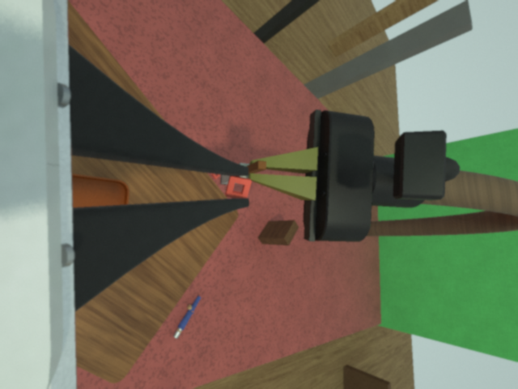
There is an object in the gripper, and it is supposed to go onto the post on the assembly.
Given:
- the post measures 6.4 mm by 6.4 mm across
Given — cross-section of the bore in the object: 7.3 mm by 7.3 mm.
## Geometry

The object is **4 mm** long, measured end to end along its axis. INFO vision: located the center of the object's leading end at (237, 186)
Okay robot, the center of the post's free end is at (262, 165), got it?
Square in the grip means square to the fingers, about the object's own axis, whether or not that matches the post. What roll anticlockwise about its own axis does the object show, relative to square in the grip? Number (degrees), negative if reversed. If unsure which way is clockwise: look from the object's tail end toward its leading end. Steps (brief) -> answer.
Across its leading end, its midline runs from (227, 184) to (247, 188)
Square in the fingers, that would run from (227, 186) to (248, 186)
So it's rolled about 12° clockwise
Answer: -12
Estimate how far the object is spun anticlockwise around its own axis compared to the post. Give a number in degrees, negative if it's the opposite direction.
-7
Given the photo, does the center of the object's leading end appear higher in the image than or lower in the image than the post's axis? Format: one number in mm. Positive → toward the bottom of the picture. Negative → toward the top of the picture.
9.7
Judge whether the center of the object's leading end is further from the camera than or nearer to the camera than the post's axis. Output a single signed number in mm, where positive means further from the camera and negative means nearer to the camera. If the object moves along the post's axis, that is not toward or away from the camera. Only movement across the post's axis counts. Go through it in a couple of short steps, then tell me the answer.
Leading end at (237, 186), post at (262, 165)
Gap along the axis ≈ 3.5 mm
Pushed straight on, it lands at (236, 186)
Its miss has a component of 31.2 px nearer to the camera
Scale that way ≈ 1.29 px/mm
Offset = 31.2 / 1.29 = 24.2 mm
Answer: -24.2
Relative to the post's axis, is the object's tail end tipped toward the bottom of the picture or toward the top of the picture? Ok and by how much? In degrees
Unclear from this view: somewhere between 12° down and 44° down. I'd look again from closer, or from another side.
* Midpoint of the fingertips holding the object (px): (241, 187)
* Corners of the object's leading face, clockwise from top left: (229, 174), (250, 178), (245, 198), (224, 194)
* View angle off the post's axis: 22°
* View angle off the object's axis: 21°
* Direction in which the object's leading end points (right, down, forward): [-0.24, -0.36, 0.90]
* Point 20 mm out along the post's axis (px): (272, 161)
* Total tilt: 22°
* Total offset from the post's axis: 26.1 mm
